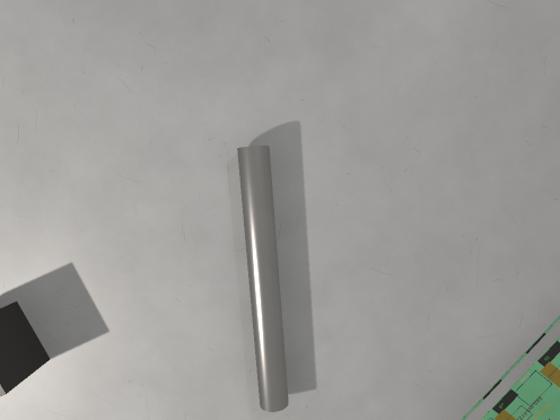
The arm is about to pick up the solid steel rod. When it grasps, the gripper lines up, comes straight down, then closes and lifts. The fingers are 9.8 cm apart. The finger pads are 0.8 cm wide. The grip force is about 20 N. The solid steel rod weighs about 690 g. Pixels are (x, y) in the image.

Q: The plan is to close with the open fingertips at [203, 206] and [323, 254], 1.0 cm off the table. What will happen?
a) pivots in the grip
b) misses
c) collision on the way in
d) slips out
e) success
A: a
